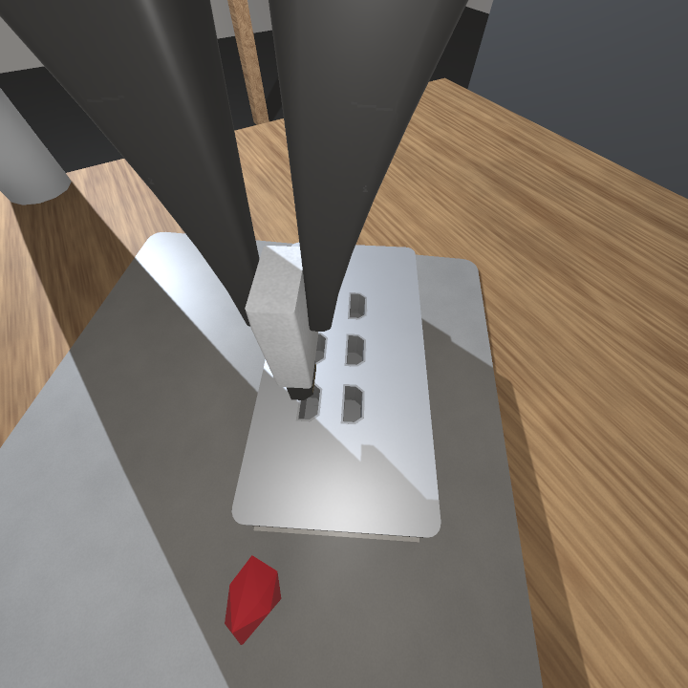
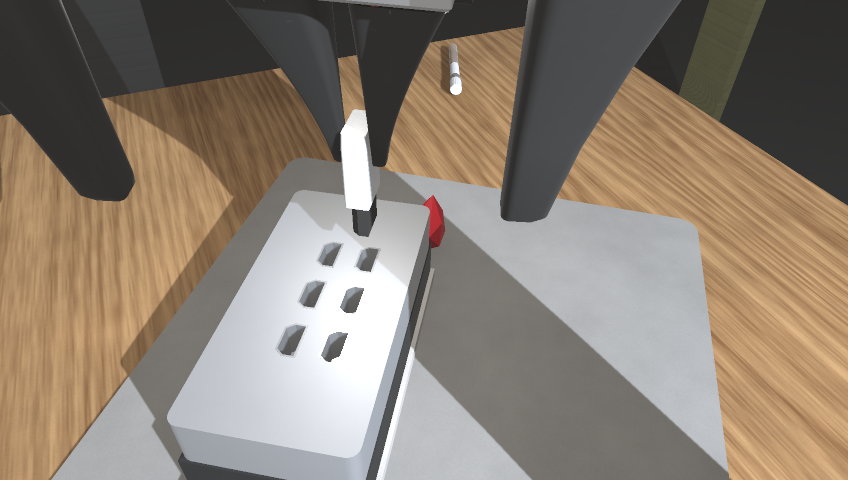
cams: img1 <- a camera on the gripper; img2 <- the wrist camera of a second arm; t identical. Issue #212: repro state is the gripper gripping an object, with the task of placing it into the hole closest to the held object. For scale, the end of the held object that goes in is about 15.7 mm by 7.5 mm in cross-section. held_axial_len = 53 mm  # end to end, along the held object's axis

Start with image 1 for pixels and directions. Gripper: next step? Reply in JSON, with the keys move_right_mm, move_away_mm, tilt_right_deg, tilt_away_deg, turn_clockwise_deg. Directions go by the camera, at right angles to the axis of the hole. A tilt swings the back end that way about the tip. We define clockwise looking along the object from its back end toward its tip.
{"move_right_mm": 0.0, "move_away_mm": 0.0, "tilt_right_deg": 0, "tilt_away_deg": 0, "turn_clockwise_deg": 0}
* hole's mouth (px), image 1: (309, 401)
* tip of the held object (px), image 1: (304, 380)
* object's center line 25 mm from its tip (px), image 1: (295, 344)
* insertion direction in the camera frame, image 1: [-0.01, 0.52, 0.85]
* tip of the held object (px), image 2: (364, 225)
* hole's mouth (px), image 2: (366, 259)
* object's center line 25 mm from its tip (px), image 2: (362, 180)
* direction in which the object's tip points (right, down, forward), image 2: [-0.02, 0.75, 0.66]
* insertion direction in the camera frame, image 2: [-0.02, 0.75, 0.66]
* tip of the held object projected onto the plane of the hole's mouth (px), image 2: (366, 259)
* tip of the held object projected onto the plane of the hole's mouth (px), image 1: (309, 401)
